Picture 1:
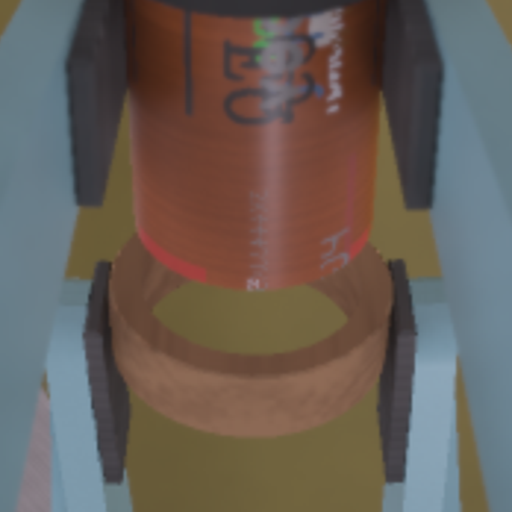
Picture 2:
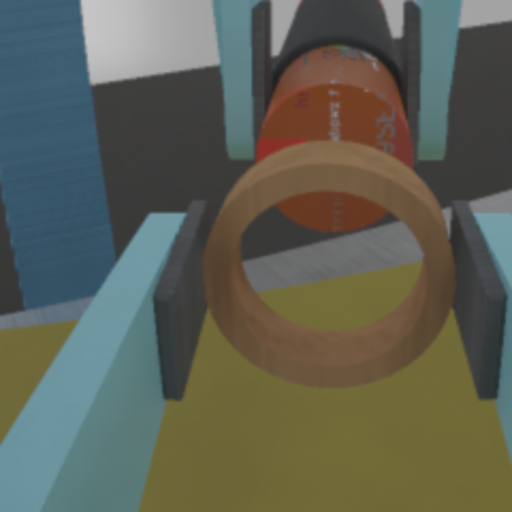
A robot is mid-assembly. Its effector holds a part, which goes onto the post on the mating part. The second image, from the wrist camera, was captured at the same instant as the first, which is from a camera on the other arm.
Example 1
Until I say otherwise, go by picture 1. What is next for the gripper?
Shift the part 8.0 mm nearer to the camera. Then guide it straight on.
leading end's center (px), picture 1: (251, 279)
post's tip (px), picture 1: (253, 213)
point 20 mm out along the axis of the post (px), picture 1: (253, 351)
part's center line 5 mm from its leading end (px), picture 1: (250, 310)
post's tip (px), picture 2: (334, 159)
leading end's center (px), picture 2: (331, 251)
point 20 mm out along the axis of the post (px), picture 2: (332, 209)
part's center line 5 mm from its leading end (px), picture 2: (329, 267)
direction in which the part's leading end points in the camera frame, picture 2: [0.02, -0.21, 0.98]
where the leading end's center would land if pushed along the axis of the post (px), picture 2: (333, 208)
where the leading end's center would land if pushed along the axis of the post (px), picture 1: (251, 168)
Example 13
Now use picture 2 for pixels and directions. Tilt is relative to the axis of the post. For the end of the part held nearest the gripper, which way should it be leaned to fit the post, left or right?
right
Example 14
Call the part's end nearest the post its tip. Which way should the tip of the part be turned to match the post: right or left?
Left
